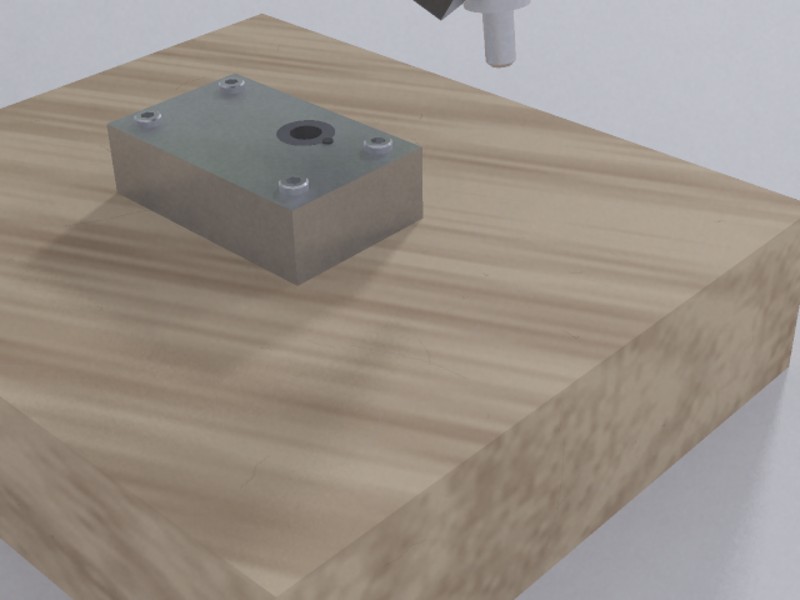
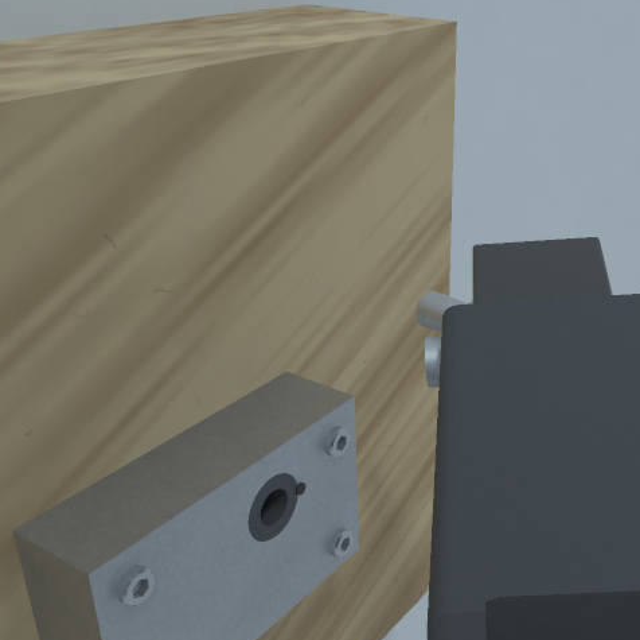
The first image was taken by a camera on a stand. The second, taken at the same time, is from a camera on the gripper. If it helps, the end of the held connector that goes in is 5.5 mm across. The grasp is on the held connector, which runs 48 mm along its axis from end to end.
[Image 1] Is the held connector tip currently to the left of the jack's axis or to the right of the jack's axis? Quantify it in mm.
right, 35.4 mm

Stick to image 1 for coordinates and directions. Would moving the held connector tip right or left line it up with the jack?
left

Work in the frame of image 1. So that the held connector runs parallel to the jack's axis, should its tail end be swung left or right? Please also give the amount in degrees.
right, 5°

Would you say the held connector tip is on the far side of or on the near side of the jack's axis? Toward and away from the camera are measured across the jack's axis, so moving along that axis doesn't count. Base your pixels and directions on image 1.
far side

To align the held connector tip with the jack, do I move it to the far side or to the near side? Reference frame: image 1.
near side

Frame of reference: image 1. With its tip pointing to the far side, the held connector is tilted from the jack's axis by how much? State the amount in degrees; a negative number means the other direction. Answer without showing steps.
-6

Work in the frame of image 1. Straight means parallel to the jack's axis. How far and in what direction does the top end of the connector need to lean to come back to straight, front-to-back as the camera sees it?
6° toward the camera
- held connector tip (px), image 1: x=501, y=64
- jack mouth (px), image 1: x=305, y=132
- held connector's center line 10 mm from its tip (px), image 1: x=497, y=9
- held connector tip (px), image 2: x=424, y=307
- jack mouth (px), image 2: x=273, y=507
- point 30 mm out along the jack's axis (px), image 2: x=442, y=585
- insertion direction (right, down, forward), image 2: [-0.85, -0.26, 0.46]
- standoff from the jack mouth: 11.0 mm
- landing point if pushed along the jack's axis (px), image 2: x=365, y=290
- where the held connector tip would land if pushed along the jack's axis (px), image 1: x=499, y=120

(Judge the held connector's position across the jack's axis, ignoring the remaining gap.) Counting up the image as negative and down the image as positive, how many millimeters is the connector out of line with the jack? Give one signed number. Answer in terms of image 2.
-35.5 mm

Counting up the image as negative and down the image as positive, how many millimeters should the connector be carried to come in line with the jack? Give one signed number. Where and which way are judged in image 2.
+35.5 mm
